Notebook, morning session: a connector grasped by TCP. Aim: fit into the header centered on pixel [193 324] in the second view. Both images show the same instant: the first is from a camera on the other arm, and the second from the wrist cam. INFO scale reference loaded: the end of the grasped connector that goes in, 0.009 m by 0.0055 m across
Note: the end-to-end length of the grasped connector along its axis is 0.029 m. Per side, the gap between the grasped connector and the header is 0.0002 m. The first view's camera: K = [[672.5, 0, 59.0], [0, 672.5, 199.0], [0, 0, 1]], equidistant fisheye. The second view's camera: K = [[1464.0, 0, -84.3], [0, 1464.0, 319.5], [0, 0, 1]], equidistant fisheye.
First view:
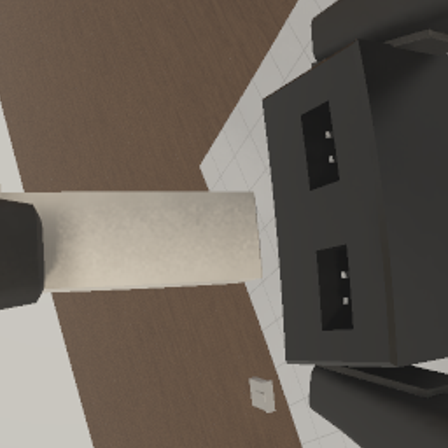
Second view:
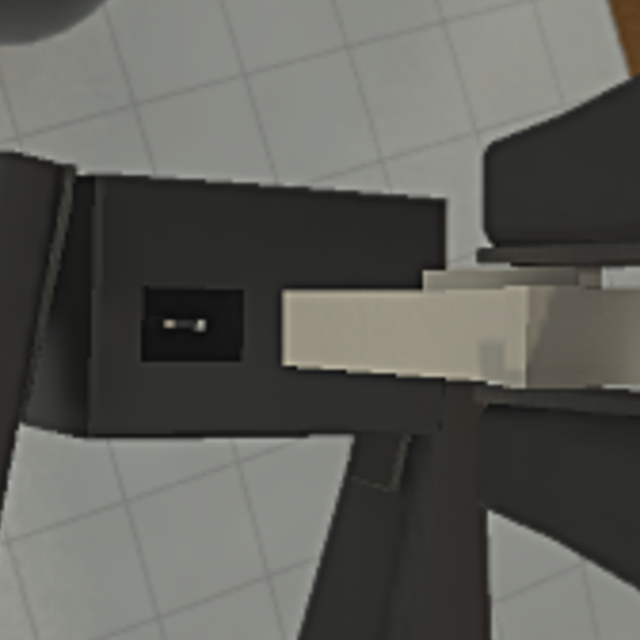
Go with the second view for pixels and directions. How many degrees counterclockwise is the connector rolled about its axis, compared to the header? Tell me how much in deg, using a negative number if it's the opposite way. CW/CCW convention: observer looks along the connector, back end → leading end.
1.0

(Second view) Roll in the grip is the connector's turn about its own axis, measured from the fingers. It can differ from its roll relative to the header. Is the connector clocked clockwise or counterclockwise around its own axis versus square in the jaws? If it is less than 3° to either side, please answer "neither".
neither

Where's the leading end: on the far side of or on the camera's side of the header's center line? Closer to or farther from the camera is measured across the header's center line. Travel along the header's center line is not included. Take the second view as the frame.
Far side

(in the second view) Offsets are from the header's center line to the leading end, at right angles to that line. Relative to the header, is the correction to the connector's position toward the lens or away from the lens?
Toward the lens

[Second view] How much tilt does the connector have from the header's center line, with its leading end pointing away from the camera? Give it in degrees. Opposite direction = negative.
0.3
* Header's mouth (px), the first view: (334, 288)
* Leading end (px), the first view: (247, 238)
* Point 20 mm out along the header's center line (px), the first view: (176, 299)
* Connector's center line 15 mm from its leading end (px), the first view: (115, 242)
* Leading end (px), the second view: (331, 328)
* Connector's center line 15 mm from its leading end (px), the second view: (452, 332)
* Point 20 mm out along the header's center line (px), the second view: (330, 331)
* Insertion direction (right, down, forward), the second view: [-0.30, -0.02, 0.95]
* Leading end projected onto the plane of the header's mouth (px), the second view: (256, 325)
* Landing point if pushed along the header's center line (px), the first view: (329, 236)
